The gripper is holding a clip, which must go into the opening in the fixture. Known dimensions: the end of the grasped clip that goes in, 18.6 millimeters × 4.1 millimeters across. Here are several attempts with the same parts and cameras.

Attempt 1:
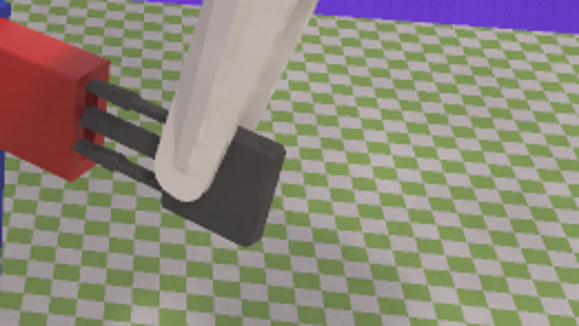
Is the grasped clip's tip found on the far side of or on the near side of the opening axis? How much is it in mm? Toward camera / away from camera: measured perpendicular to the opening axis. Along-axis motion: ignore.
near side, 4.4 mm
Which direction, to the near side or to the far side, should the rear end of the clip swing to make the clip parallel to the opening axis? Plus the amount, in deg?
near side, 1.5°
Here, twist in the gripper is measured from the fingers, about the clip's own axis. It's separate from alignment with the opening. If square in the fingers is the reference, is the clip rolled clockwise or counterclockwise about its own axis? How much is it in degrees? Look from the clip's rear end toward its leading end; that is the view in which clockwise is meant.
clockwise, 10.7°
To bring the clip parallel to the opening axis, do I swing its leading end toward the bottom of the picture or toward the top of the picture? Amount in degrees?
down, 1.1°
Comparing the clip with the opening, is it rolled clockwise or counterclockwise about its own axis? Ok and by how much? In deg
clockwise, 10.7°
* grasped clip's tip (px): [84, 114]
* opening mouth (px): [90, 121]
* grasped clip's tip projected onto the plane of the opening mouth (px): [83, 113]
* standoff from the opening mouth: 0.4 mm

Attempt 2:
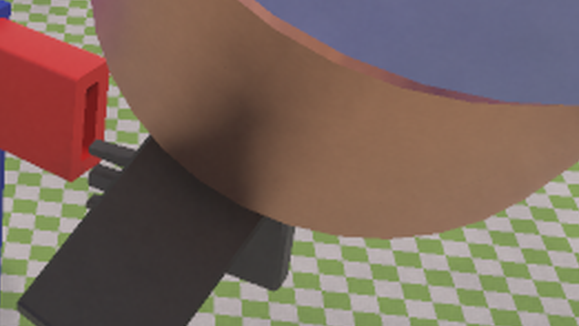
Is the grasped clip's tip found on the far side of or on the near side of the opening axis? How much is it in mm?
near side, 1.2 mm
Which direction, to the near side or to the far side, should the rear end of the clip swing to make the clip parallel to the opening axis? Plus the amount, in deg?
near side, 6.0°
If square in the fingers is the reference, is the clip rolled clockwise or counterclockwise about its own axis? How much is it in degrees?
clockwise, 29.3°
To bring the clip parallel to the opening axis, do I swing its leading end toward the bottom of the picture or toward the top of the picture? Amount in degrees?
up, 4.8°
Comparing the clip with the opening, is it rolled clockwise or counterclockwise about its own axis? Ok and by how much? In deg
counterclockwise, 2.8°
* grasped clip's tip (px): [91, 173]
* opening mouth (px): [90, 121]
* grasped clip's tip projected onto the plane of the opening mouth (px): [68, 163]
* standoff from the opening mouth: 6.3 mm

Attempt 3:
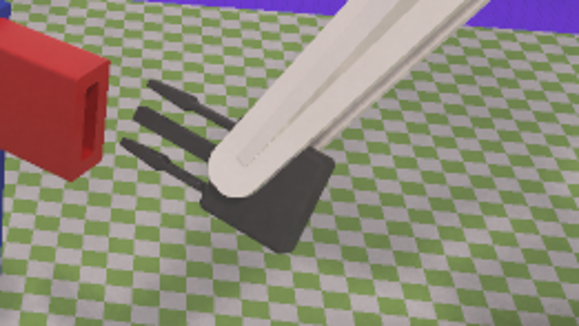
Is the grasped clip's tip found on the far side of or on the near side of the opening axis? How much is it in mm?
far side, 9.2 mm
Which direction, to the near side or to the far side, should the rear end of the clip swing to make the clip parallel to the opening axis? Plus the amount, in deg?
far side, 1.7°
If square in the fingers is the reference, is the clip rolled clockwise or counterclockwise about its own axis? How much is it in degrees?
counterclockwise, 0.1°
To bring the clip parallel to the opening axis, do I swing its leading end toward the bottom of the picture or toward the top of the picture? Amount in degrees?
down, 5.9°
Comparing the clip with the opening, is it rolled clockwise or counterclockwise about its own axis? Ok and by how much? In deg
clockwise, 27.6°
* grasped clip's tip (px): [138, 112]
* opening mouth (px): [90, 121]
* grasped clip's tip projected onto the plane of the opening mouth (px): [118, 104]
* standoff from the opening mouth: 5.5 mm

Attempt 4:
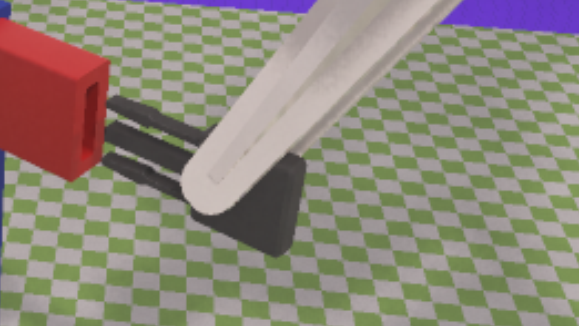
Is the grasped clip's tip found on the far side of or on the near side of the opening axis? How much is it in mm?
0.0 mm
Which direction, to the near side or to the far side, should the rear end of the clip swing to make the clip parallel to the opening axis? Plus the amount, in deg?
near side, 0.2°
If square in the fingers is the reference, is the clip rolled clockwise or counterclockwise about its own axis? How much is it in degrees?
counterclockwise, 16.5°
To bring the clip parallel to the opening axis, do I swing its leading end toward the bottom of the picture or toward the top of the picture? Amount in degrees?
0.0°
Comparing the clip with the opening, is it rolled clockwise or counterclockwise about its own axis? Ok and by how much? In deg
0.0°
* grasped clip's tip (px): [108, 129]
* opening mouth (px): [90, 121]
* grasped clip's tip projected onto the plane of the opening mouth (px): [90, 121]
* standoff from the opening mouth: 5.0 mm

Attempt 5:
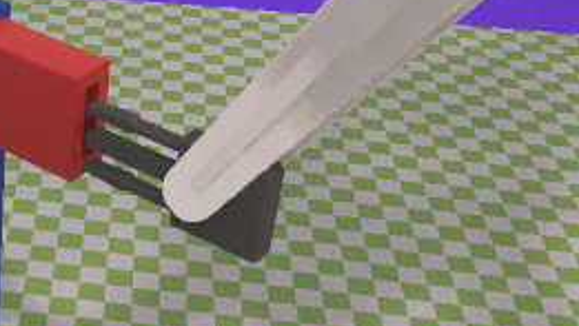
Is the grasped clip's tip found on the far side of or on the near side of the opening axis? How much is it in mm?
far side, 0.9 mm
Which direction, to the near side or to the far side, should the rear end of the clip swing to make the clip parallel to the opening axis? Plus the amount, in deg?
0.0°
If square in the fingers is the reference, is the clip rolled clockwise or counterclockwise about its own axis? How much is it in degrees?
counterclockwise, 13.6°
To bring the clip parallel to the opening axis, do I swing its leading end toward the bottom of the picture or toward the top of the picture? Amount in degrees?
0.0°
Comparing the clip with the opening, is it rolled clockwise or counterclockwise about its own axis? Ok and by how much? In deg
clockwise, 2.1°
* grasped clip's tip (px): [90, 135]
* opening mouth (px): [90, 121]
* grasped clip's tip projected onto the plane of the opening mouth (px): [86, 134]
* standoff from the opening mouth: 0.9 mm

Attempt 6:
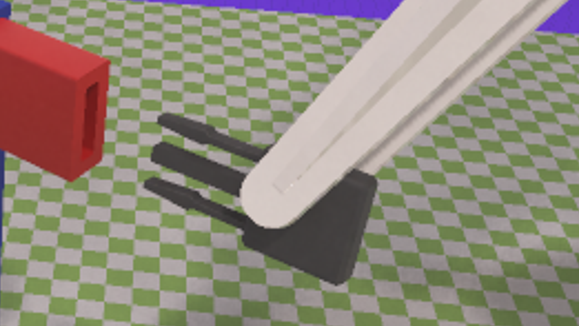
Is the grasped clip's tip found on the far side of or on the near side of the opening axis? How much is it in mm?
near side, 6.5 mm
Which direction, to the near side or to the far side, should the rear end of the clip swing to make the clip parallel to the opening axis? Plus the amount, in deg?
near side, 1.7°
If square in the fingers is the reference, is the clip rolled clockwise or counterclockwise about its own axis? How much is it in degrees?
counterclockwise, 21.3°
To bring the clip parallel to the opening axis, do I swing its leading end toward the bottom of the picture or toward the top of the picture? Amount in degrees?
up, 1.4°
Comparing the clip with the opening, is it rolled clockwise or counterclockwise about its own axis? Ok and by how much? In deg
clockwise, 11.9°
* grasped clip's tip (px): [155, 150]
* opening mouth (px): [90, 121]
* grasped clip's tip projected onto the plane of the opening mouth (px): [77, 116]
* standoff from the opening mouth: 20.3 mm

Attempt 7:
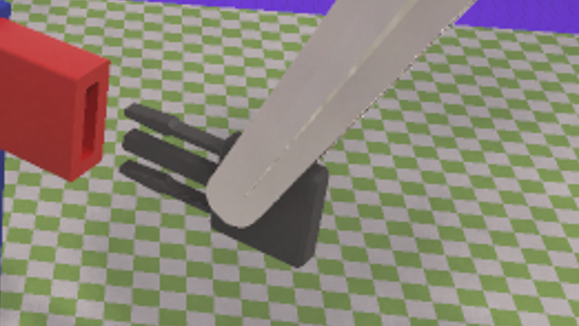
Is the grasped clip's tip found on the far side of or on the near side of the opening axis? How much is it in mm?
0.0 mm
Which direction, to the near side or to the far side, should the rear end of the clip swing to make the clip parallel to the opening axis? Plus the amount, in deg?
0.0°
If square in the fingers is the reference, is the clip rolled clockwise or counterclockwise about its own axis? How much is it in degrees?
0.0°
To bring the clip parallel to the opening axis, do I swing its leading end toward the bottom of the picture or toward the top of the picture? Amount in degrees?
0.0°
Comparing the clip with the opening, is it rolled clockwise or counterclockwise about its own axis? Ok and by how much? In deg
0.0°
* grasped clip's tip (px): [126, 137]
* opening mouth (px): [90, 121]
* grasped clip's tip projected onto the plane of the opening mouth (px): [90, 121]
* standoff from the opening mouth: 9.9 mm

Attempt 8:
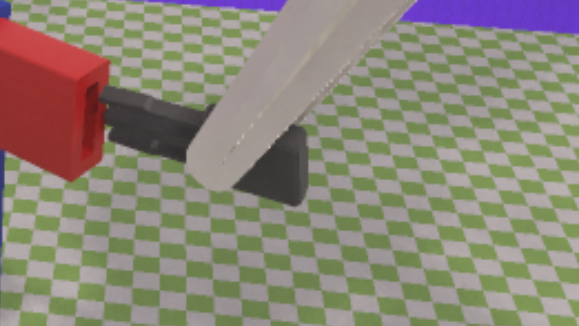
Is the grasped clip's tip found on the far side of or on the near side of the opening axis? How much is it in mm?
far side, 4.0 mm
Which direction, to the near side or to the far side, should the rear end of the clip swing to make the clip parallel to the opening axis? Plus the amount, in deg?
near side, 7.5°
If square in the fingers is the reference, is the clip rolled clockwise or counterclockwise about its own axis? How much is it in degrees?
counterclockwise, 25.1°
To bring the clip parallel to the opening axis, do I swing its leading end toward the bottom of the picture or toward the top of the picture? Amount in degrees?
up, 6.8°
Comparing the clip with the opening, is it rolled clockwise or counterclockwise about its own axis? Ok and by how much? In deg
counterclockwise, 25.0°
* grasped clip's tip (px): [106, 113]
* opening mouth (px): [90, 121]
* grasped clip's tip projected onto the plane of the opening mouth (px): [103, 111]
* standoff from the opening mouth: 0.9 mm
